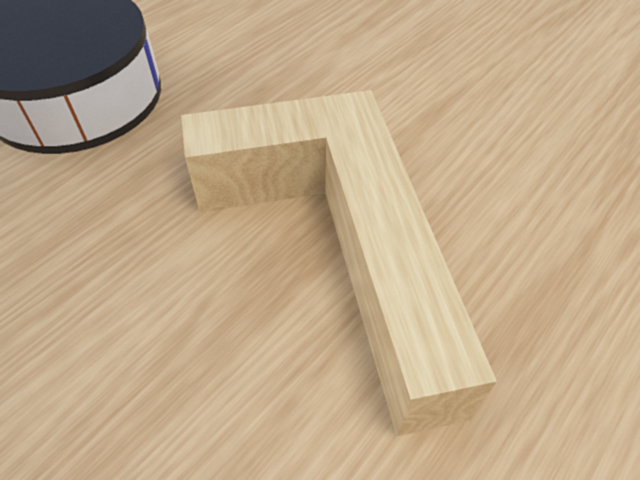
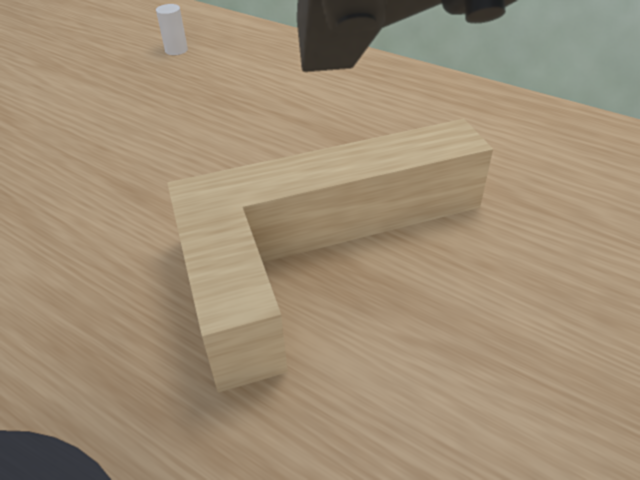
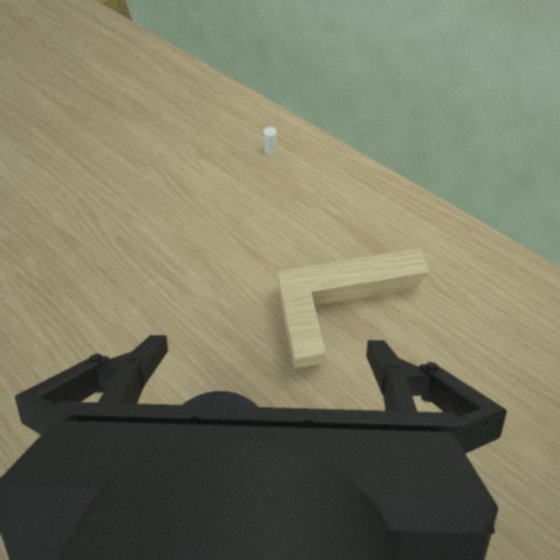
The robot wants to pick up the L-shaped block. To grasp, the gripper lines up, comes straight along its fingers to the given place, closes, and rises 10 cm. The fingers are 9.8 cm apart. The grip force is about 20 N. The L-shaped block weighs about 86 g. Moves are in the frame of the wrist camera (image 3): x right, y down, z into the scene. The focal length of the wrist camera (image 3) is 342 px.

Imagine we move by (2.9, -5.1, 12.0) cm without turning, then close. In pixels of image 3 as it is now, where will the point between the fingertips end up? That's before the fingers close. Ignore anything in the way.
(306, 258)

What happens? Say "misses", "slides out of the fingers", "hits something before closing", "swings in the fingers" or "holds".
misses

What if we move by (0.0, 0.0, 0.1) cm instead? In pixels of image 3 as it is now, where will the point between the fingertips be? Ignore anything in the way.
(266, 345)

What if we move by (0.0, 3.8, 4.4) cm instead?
(269, 393)

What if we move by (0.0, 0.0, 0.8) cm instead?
(267, 343)

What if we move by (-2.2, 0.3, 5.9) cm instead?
(237, 333)

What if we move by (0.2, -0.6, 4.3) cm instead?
(272, 323)

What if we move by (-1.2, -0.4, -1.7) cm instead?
(238, 344)

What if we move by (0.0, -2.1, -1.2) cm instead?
(265, 304)

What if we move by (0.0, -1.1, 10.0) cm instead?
(271, 307)
